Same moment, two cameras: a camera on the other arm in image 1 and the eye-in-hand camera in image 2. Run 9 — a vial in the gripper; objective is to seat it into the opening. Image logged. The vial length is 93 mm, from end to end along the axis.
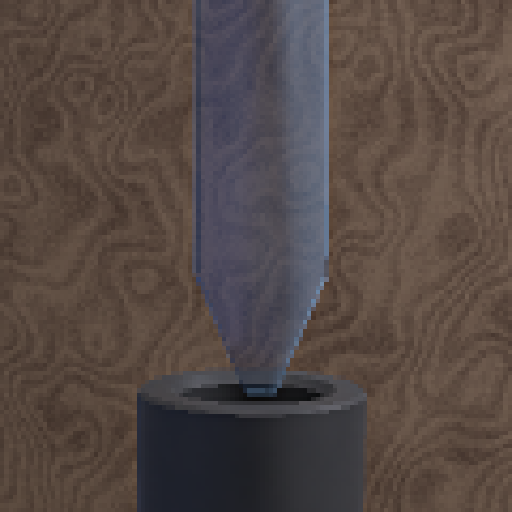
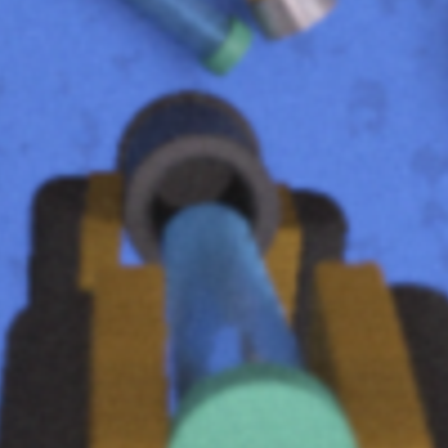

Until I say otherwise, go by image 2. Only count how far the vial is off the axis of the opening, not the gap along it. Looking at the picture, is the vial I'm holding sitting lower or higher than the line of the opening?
lower
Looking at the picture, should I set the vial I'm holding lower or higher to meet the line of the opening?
higher
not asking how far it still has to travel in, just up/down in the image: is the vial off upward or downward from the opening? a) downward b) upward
a
